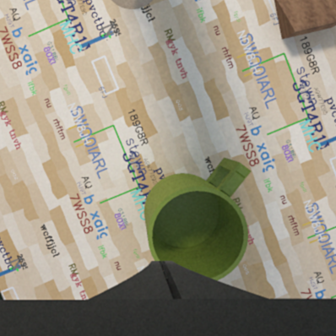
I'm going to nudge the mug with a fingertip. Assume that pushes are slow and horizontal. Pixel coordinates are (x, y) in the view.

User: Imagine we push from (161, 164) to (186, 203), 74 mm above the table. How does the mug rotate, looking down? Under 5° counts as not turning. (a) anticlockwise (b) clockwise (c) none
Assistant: c
